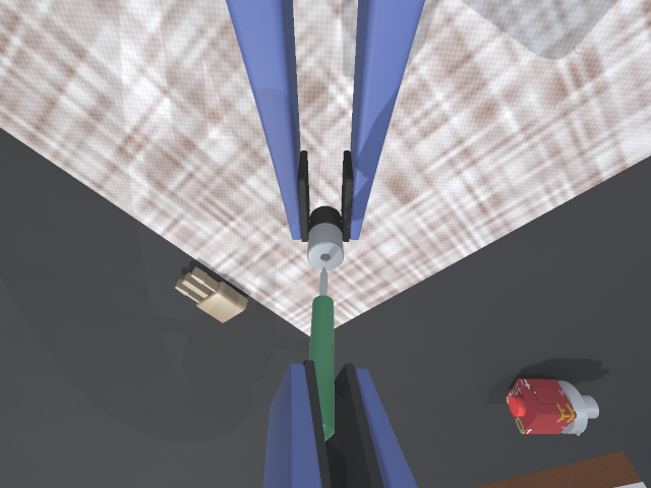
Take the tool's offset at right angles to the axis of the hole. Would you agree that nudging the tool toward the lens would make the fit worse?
No

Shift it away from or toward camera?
Toward
